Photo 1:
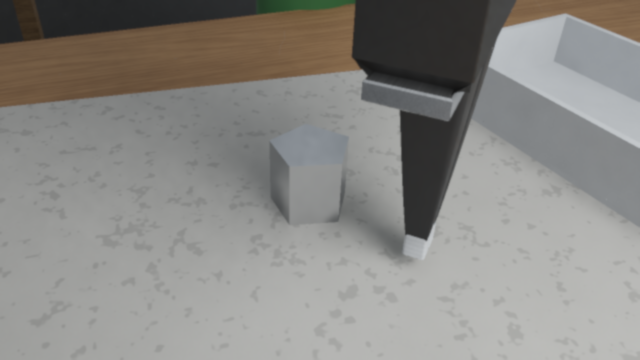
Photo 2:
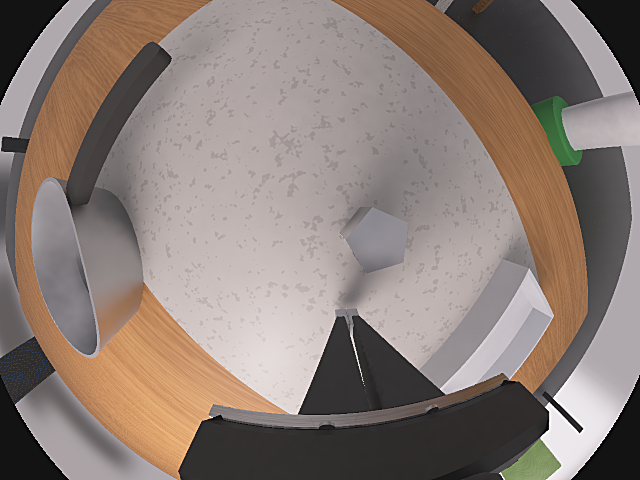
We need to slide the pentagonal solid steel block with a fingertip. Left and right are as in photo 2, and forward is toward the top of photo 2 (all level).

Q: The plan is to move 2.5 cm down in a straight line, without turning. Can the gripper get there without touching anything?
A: No
